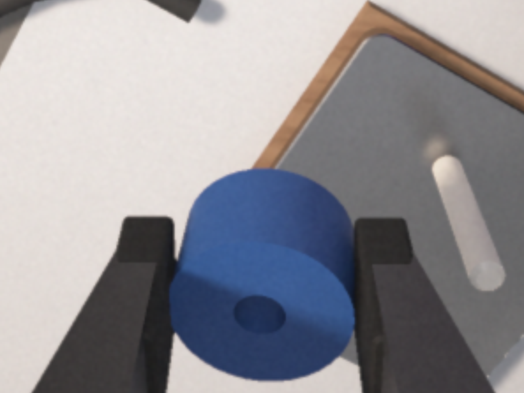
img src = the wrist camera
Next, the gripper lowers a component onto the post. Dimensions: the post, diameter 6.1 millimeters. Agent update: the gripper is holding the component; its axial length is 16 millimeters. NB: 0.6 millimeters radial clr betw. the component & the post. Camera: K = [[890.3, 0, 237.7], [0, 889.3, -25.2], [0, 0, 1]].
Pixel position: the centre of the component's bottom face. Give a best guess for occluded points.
(269, 235)

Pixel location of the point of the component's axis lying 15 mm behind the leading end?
(260, 308)

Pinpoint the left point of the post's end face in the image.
(476, 281)

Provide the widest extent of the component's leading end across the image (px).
169 px

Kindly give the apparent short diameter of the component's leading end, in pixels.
129 px

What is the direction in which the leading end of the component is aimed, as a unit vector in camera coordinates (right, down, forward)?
[0.12, -0.43, 0.90]

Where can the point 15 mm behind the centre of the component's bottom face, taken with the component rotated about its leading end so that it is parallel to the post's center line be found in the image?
(270, 299)

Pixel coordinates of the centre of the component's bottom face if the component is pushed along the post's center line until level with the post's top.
(269, 193)

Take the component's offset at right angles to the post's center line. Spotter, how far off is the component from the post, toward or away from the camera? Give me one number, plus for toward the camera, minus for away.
+24.5 mm

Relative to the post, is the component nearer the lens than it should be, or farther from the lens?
Nearer

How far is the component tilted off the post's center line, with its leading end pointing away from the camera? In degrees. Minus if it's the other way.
-5.6

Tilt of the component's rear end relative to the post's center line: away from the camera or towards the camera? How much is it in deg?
away, 5.6 deg

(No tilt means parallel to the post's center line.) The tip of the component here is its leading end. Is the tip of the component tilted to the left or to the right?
The tip is tilted to the right.
